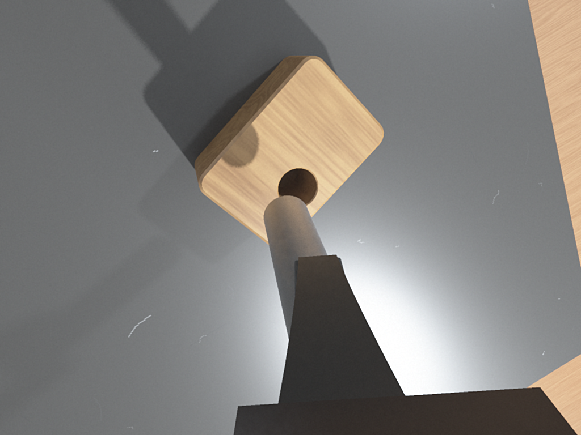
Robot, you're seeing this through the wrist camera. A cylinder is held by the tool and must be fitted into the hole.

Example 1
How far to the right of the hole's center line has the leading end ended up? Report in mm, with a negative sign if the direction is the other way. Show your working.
Leading end at x=285, y=214, hole at x=297, y=188
Gap along the axis ≈ 25.5 mm
Pushed straight in, it lands at x=273, y=197
Its miss has a component of 24.6 px left
Scale that way ≈ 1.9 px/mm
Offset = 24.6 / 1.9 = 12.9 mm
Answer: -12.9

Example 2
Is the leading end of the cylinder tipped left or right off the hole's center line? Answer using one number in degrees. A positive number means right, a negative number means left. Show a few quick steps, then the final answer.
Leading end at x=285, y=214
30 mm back along its center line: x=296, y=247
If it were straight, that would be at x=304, y=240
The difference has a component of 7.7 px left
At about 2.45 px/mm, that's 7.7 / 2.45 = 3.1 mm
Its back end leans asin(3.1 / 30) = 6° that way, so its leading end points right
Answer: 6

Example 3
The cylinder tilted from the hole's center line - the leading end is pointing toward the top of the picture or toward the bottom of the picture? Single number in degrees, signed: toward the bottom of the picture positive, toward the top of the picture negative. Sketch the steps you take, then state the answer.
Leading end at x=285, y=214
30 mm back along its center line: x=296, y=247
If it were straight, that would be at x=304, y=240
The difference has a component of 7.1 px toward the bottom of the picture
At about 2.31 px/mm, that's 7.1 / 2.31 = 3.1 mm
Its back end leans asin(3.1 / 30) = 6° that way, so its leading end points toward the top of the picture
Answer: -6

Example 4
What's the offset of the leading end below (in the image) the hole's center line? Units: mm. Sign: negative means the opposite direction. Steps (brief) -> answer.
Leading end at x=285, y=214, hole at x=297, y=188
Gap along the axis ≈ 25.5 mm
Pushed straight in, it lands at x=273, y=197
Its miss has a component of 7.6 px toward the bottom of the picture
Scale that way ≈ 1.86 px/mm
Offset = 7.6 / 1.86 = 4.1 mm
Answer: 4.1

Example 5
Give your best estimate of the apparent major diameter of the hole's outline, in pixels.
41 px

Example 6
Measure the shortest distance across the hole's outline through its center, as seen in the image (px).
37 px

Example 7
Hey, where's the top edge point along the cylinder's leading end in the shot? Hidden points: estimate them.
x=285, y=197

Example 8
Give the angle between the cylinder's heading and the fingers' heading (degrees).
11°

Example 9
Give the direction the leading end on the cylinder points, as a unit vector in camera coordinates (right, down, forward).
[-0.15, -0.45, 0.88]

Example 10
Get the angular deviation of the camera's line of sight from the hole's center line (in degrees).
23°

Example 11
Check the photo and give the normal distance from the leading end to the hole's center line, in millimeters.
13.6 mm
